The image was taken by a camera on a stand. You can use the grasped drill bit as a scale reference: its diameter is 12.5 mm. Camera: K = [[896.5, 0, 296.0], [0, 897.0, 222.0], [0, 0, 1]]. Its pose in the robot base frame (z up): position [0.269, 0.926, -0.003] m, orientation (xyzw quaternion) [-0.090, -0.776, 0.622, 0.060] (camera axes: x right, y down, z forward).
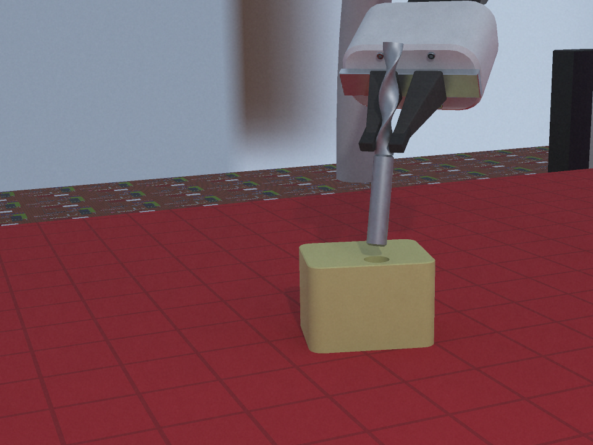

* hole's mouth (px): [376, 259]
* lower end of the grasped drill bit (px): [376, 245]
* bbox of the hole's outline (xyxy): [363, 256, 389, 262]
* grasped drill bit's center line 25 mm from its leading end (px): [379, 205]
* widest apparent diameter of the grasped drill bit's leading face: 16 px
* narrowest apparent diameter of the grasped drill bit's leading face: 1 px
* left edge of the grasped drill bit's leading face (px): [368, 244]
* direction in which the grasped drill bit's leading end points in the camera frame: [-0.08, 1.00, 0.04]
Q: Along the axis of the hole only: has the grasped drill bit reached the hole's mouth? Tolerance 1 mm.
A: no
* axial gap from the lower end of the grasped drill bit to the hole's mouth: 8.8 mm
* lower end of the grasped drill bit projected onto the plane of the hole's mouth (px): [376, 259]
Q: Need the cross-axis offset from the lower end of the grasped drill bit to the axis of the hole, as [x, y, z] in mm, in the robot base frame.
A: [-0.2, -0.3, 0.0]
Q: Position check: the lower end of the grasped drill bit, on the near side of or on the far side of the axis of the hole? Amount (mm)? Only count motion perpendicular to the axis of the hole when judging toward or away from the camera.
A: Hard to tell from this view: probably between 9.0 mm to the near side and 2.0 mm to the far side. I'd look again from closer, or from another side.
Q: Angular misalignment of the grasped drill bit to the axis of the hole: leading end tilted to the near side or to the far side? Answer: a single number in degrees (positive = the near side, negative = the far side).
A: 11
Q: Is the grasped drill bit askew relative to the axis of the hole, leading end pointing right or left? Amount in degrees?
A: 5 degrees left
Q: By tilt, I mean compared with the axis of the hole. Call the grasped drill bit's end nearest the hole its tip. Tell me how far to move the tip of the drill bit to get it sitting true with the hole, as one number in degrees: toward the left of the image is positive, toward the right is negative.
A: -5°
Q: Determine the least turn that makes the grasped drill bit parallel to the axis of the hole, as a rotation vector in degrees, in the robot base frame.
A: [-9, 8, 0]
